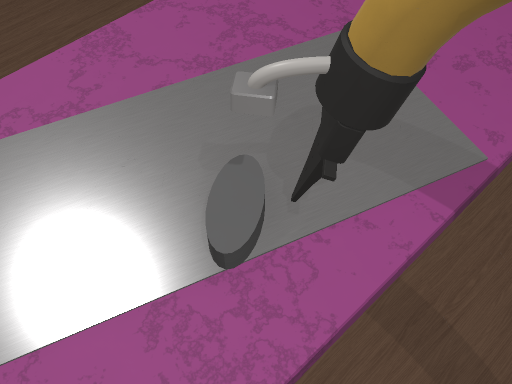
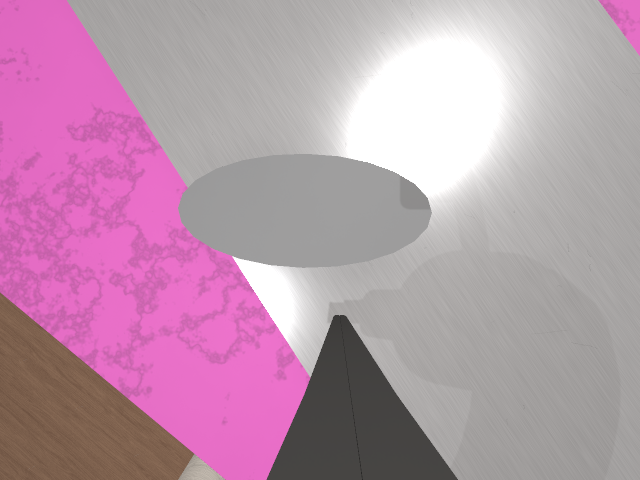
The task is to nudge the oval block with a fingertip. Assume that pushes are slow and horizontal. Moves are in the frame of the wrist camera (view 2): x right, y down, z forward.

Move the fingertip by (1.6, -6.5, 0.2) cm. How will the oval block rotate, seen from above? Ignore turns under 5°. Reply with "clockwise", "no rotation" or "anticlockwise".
anticlockwise

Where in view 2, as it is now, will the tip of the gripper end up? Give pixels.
(366, 203)

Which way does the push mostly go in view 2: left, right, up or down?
up
